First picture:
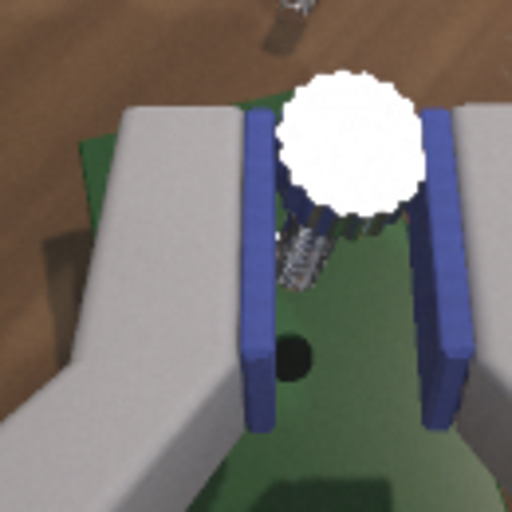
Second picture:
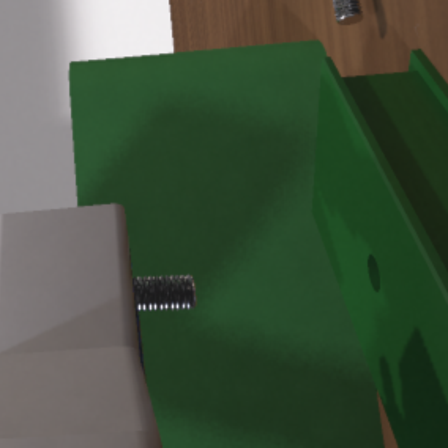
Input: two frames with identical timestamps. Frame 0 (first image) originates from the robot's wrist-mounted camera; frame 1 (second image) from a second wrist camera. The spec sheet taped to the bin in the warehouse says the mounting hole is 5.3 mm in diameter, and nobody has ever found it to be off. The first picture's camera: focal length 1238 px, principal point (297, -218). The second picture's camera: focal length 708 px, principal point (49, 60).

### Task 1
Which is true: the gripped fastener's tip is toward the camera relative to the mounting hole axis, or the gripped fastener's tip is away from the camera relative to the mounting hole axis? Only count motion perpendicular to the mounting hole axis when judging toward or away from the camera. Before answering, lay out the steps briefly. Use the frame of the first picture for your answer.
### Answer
The first picture: tip at (294, 265), mounting hole at (289, 357)
The second picture: tip at (192, 292), mounting hole at (373, 273)
Let g be the gap along the axis, d the offset away from the first picture's camera, and s the offset to the right in the first picture
s ≈ 0.5 mm
In the first picture it looks 7.7 mm out along the axis: 0.36 g + 0.93 d = 7.7
In the second picture it looks 24.8 mm out along the axis: 0.96 g + 0.11 d - 0.24 s = 24.8
Solving: g = 26.2 mm, d = -1.9 mm
=> Toward
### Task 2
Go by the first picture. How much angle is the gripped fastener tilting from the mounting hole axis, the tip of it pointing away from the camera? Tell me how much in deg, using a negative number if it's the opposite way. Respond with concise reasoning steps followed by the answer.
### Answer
Tip at (294, 265)
20 mm back along its center line: (338, 172)
If it were straight, that would be at (295, 155)
The difference has a component of 14.8 px toward the camera
At about 11.3 px/mm, that's 14.8 / 11.3 = 1.3 mm
Its tail end leans asin(1.3 / 20) = 4° that way, so its tip points away from the camera
=> +4
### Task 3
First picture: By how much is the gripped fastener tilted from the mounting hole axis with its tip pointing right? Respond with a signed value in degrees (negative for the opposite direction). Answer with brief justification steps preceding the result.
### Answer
Tip at (294, 265)
20 mm back along its center line: (338, 172)
If it were straight, that would be at (295, 155)
The difference has a component of 43.5 px right
At about 12.33 px/mm, that's 43.5 / 12.33 = 3.5 mm
Its tail end leans asin(3.5 / 20) = 10° that way, so its tip points left
=> -10
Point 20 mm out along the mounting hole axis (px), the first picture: (289, 275)
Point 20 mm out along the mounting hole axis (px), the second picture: (232, 280)
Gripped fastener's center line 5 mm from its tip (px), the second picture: (159, 293)
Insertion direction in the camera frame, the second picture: [0.99, -0.09, -0.12]
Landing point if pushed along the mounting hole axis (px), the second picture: (378, 283)
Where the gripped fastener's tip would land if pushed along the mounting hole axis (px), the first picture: (293, 374)
